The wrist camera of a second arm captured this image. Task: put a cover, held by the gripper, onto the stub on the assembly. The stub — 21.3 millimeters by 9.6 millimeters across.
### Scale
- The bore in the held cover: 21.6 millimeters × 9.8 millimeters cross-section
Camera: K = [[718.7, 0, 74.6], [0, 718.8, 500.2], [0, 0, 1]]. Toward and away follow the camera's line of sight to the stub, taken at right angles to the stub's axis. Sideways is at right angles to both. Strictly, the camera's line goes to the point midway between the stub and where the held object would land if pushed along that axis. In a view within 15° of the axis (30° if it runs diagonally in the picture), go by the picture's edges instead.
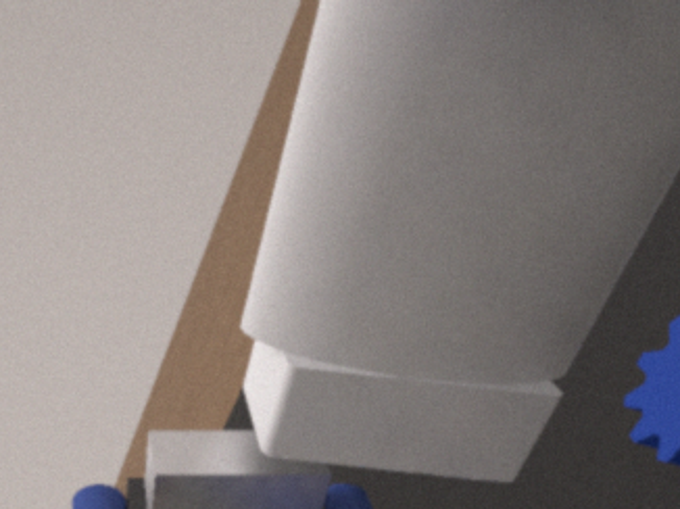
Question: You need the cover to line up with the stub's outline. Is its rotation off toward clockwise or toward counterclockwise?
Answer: It's off toward clockwise.

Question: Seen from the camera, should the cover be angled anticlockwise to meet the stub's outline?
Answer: Yes

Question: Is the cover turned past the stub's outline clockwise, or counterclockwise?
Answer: clockwise

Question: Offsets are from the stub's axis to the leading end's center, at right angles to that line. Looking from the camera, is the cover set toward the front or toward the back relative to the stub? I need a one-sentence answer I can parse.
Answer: It is set toward the back.

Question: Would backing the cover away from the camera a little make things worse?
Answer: Yes

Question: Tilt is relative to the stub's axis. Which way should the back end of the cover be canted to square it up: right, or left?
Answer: It should be canted left.

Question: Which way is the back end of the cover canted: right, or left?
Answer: It's canted right.

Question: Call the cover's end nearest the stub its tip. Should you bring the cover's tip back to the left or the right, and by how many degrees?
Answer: The right, 4°

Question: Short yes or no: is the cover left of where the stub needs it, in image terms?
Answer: No

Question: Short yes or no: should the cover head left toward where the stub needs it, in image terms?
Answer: Yes

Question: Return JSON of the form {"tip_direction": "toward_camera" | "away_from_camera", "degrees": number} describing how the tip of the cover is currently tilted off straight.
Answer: {"tip_direction": "toward_camera", "degrees": 4}

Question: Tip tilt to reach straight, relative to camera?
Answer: 4° away from the camera.
